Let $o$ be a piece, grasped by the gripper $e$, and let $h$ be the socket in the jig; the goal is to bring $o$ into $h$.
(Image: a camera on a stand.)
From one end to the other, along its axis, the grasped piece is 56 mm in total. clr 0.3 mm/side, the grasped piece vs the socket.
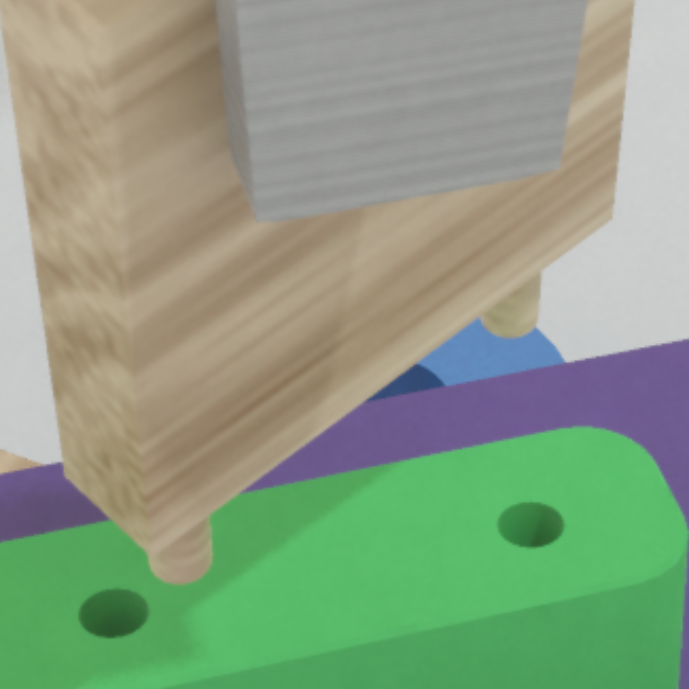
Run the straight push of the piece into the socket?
Not yet. Swing the piece's top 12 deg further from the camera, pivoting on its lower end. Twist it 27 deg clockwise, as seen from its top. Move the piece 2 mm to the left and 1 mm nearer to the camera. Then push it straight in.
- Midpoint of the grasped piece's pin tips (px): [350, 437]
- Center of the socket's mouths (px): [326, 568]
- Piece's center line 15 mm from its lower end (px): [349, 298]
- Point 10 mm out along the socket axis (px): [321, 461]
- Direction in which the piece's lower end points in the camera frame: [-0.08, 0.59, 0.80]
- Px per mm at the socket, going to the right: 14.4
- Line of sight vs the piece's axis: 36 deg

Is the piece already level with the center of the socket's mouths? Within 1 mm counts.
No
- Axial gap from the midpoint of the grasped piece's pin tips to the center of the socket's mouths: 11 mm
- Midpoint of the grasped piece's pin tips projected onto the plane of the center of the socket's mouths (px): [355, 556]
